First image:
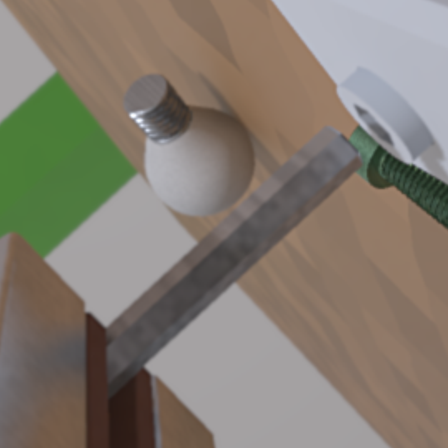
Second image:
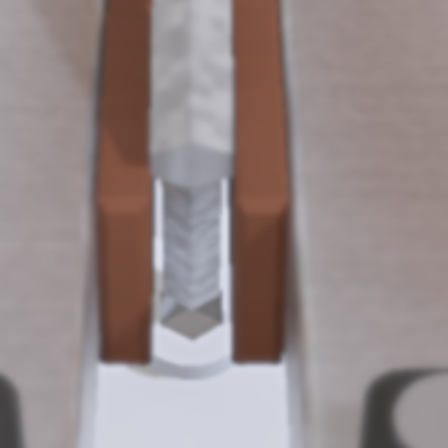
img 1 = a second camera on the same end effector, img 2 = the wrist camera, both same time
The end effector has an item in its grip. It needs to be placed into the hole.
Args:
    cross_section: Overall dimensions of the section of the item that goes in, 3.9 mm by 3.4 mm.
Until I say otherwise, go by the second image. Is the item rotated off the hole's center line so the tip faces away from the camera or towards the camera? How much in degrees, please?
0 deg
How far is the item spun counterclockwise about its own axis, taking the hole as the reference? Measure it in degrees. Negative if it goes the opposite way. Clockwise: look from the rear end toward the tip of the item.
-2
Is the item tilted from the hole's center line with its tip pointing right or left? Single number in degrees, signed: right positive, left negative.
0
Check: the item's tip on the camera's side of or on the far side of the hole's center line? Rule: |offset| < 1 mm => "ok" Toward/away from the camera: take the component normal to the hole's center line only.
ok
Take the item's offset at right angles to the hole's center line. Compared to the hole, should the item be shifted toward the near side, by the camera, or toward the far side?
Toward the near side, 1 mm.
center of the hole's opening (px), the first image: (373, 125)
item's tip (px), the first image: (346, 143)
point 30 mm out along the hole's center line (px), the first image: (66, 407)
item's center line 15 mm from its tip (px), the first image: (194, 283)
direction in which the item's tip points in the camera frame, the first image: [0.74, -0.67, 0.02]
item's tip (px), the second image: (191, 281)
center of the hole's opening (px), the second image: (191, 307)
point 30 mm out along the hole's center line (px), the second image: (191, 40)
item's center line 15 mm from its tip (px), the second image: (191, 158)
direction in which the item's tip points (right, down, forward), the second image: [0.00, 0.59, 0.81]
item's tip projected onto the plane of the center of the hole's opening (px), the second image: (191, 298)
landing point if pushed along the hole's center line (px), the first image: (369, 122)
